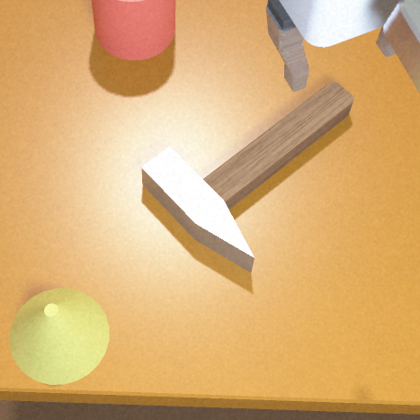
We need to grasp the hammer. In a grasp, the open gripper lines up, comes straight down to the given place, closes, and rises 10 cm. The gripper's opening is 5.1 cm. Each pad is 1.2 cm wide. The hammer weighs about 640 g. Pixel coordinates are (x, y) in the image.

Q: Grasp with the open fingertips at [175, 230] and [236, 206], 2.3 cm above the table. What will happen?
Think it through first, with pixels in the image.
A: Way in: clear.
The fingers overlap it by 0.6 cm from their tips.
Width at the pads: 2.9 cm
Once gripped, the pads press on it about 10° from head-on.
Weight: about 640 g
Center of mass: [200, 199], 2.1 cm horizontally from the middle of where it's gripped
The pads can hold that.
Answer: It's held firmly, and lifts cleanly.
